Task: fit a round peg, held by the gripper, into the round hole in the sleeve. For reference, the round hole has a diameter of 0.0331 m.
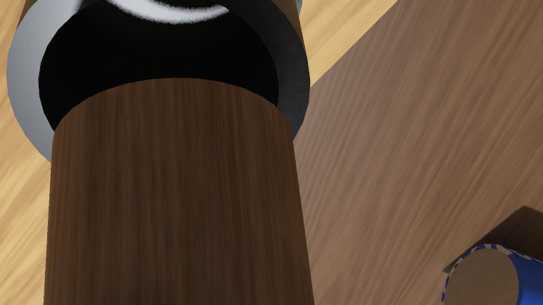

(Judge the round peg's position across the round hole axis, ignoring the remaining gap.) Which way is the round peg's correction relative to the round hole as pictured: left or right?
Left
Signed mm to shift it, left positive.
2 mm
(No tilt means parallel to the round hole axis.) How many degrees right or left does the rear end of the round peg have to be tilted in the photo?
3.9° left.
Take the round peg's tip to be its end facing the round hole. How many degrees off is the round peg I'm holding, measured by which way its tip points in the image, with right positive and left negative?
-3.9°
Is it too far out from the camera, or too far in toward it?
Too far out from the camera, 2 mm.
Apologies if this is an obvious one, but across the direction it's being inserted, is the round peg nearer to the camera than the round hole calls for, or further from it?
further
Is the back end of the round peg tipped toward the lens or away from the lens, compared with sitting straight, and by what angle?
Away from the lens, 16.9°
